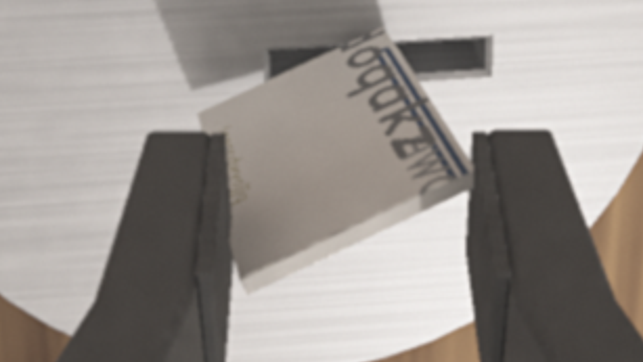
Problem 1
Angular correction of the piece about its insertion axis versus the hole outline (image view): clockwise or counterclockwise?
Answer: clockwise
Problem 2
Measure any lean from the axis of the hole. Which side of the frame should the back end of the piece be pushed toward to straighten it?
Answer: Left
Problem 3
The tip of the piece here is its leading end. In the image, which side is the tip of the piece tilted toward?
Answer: Left
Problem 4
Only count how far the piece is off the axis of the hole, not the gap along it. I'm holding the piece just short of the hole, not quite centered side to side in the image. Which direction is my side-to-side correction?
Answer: Rightward.
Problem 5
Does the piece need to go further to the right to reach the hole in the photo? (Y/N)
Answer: Y
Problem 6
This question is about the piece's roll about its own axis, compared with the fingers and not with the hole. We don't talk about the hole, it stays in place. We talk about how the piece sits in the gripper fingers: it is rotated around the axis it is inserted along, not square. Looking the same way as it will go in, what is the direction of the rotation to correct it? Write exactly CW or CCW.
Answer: CW
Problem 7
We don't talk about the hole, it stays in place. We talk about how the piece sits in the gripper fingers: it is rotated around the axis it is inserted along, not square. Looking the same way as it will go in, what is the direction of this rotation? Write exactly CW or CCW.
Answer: CCW
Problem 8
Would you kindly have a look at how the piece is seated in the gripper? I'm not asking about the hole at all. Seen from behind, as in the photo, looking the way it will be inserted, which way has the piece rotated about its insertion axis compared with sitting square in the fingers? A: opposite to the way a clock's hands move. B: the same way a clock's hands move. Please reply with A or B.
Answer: A
